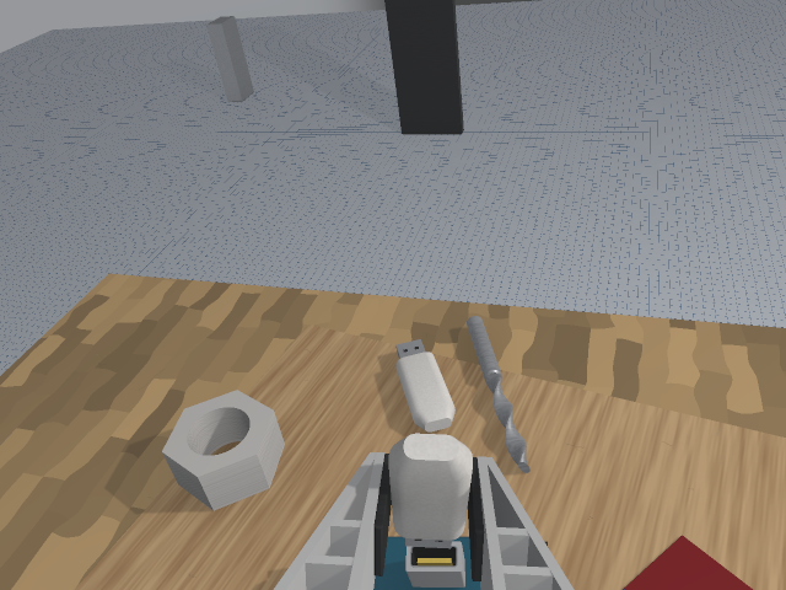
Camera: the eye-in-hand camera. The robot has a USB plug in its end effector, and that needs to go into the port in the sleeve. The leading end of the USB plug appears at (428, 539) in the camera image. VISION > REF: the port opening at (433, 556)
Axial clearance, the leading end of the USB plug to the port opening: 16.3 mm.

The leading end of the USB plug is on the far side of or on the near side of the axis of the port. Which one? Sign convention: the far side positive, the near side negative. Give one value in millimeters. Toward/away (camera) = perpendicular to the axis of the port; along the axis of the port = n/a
-1.1
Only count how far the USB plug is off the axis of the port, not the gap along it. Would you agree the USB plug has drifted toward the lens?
Yes
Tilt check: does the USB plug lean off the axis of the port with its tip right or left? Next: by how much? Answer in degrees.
Left, 6°
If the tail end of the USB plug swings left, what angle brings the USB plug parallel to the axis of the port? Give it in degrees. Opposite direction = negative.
6
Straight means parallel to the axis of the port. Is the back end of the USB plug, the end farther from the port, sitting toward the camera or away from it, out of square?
Toward the camera
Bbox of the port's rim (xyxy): [411, 547, 456, 566]
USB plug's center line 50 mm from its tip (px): (430, 450)
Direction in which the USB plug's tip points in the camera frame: [0.03, 0.64, 0.76]
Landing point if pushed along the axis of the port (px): (434, 560)
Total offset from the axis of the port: 1.1 mm
